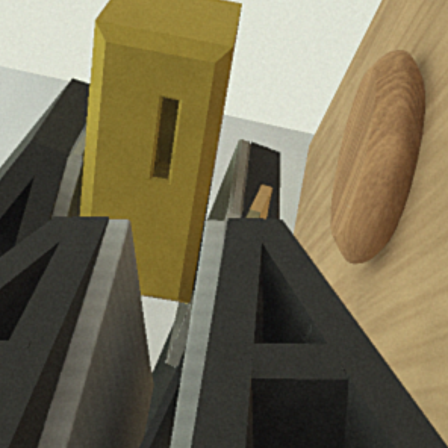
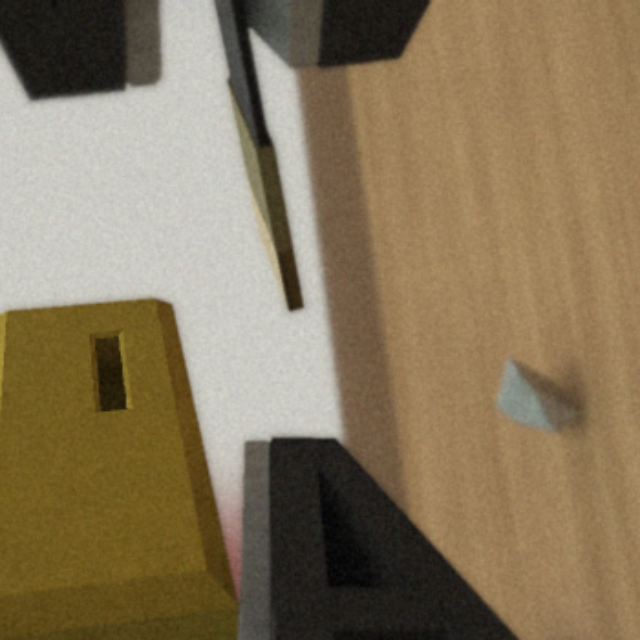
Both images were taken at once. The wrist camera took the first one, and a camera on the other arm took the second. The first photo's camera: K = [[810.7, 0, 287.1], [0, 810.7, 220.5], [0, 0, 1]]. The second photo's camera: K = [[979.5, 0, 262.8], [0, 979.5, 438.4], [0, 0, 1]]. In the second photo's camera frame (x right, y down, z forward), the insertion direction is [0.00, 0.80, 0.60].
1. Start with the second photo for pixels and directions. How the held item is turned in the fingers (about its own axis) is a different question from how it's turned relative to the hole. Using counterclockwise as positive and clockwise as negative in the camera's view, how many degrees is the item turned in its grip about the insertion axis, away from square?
-10°
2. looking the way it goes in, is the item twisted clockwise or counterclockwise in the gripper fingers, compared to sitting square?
clockwise
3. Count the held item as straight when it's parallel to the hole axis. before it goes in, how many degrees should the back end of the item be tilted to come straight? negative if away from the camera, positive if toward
-8°
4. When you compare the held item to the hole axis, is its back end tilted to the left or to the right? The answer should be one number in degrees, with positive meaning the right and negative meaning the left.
-11
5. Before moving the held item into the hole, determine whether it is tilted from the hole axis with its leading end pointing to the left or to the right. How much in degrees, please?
11° right
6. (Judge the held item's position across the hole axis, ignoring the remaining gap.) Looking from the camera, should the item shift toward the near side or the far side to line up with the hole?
Far side
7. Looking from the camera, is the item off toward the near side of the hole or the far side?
Near side
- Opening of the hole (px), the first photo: [165, 140]
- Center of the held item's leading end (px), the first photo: [260, 221]
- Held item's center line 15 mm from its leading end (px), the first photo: [211, 329]
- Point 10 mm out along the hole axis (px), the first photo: [149, 189]
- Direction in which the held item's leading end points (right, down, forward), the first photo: [0.23, -0.57, 0.79]
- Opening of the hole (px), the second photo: [109, 368]
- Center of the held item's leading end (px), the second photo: [280, 269]
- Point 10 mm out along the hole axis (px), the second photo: [93, 219]
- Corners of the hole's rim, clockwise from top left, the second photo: [94, 334], [118, 332], [127, 406], [100, 409]
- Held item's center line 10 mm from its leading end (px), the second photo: [249, 109]
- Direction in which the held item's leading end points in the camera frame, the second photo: [0.17, 0.69, 0.71]
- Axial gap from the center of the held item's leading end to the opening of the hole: 7 mm
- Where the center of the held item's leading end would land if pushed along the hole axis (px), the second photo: [279, 376]
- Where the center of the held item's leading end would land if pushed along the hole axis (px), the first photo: [263, 184]
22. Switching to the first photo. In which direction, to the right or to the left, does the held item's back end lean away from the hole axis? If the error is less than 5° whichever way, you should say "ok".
Left
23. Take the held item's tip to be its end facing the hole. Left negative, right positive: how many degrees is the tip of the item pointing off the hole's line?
11°
